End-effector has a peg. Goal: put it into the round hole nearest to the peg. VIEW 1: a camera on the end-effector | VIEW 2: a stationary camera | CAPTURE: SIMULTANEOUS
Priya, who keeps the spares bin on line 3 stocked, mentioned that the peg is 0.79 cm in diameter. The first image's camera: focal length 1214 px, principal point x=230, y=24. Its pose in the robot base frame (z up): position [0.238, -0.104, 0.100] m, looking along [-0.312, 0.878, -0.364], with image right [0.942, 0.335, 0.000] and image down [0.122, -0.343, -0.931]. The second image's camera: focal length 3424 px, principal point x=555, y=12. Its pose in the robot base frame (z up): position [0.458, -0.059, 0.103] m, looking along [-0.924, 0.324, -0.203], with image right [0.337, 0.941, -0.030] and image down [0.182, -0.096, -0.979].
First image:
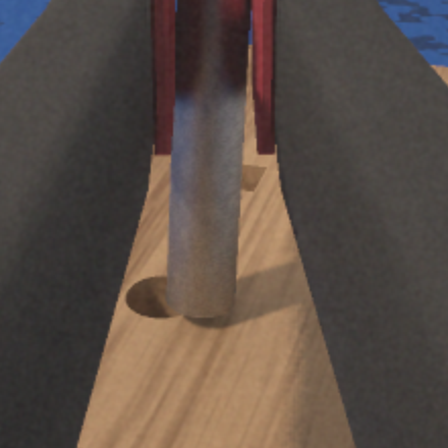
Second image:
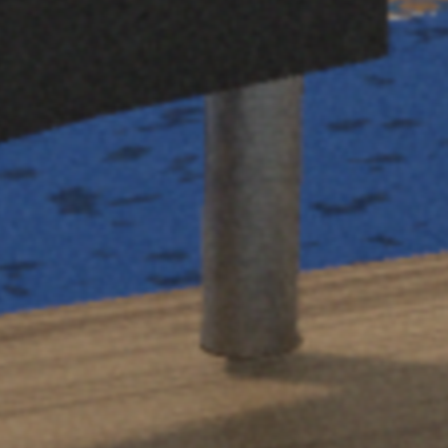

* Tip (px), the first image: x=200, y=299
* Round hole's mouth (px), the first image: x=162, y=296
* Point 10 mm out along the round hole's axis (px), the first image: x=160, y=221
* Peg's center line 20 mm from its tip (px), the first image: x=207, y=137
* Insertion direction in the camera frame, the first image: [0.00, 0.93, 0.36]
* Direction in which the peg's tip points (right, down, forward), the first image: [-0.05, 0.95, 0.32]
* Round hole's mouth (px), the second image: x=252, y=342
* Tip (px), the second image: x=249, y=341
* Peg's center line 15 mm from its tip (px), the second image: x=252, y=164
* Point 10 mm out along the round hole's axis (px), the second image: x=246, y=227
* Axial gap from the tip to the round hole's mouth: 1.8 mm
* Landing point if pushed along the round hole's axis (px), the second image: x=250, y=362
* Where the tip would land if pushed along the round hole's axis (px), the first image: x=200, y=312
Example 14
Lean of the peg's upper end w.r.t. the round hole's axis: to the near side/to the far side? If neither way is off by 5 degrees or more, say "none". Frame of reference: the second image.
none
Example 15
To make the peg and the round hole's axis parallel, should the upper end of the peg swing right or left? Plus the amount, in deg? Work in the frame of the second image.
4 degrees left
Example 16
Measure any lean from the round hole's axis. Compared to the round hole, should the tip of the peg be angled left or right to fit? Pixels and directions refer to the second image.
Right.
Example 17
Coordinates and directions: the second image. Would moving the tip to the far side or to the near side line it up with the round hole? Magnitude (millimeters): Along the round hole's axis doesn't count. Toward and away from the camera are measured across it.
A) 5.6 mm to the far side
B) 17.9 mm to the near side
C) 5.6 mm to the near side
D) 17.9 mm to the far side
A
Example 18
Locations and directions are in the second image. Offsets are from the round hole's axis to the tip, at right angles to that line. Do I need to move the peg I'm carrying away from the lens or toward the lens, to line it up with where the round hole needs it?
I need to move it away from the lens.
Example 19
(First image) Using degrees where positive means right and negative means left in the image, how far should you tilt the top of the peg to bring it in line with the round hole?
-3°
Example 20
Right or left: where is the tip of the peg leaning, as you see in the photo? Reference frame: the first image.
left
